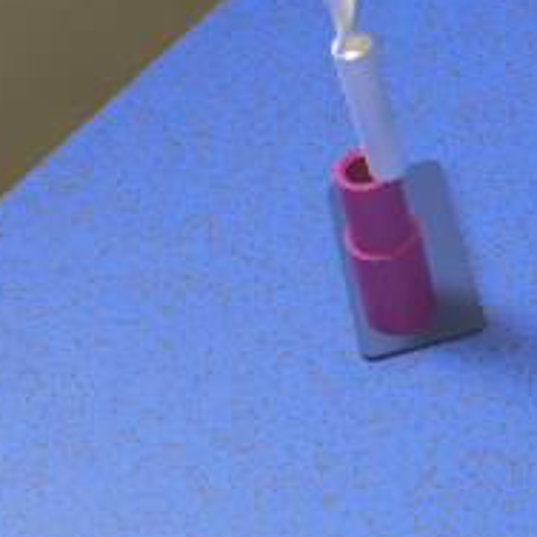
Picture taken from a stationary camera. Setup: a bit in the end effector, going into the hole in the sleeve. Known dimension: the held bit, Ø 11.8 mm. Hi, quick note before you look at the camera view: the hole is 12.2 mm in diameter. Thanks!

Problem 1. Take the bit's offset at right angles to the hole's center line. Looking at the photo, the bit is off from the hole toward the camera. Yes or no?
Yes
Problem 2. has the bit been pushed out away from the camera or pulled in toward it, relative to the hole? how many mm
pulled in toward the camera, 6.3 mm
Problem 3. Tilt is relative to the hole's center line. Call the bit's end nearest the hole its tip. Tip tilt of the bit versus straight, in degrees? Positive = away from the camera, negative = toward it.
-1.9°
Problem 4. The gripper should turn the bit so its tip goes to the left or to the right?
So the tip goes to the left.
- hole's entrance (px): [364, 166]
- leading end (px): [390, 170]
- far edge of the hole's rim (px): [361, 153]
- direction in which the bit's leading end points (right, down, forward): [0.13, 0.75, 0.65]
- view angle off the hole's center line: 46.4°
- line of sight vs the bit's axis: 48.0°
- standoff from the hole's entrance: 2.0 mm
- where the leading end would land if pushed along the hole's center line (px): [391, 175]
